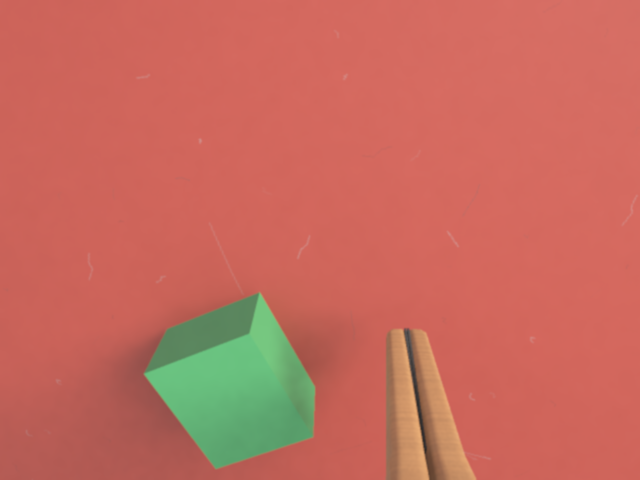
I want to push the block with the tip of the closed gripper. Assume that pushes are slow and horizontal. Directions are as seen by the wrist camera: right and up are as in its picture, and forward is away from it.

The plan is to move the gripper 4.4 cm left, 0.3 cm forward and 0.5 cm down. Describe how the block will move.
It slides, and turns counterclockwise by about 20° (seen from above).
